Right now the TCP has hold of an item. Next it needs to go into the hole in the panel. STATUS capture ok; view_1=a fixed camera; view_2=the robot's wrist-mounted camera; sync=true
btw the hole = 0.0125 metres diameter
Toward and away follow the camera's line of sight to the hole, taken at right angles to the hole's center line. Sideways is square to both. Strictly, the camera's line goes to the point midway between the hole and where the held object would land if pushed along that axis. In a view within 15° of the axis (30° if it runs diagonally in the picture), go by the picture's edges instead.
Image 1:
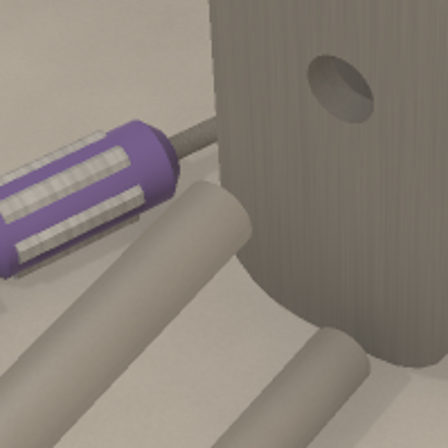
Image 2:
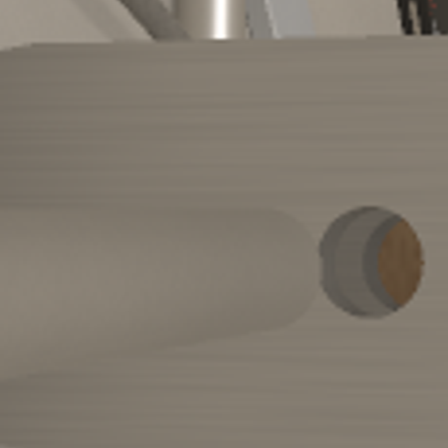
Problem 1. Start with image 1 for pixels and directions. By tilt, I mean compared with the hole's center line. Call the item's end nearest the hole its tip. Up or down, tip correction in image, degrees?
Down 3°

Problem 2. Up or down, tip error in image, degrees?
Up 3°

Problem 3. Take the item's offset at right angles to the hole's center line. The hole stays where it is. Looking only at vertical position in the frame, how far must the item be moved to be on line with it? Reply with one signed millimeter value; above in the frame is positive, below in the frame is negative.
+1.2 mm
